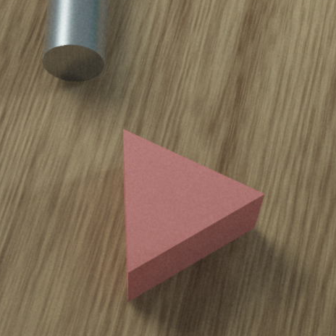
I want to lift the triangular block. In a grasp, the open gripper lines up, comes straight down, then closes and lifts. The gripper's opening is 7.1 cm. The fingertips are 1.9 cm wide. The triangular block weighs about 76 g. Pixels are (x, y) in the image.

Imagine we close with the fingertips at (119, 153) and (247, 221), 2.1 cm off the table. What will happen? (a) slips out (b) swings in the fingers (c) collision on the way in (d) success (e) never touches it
c
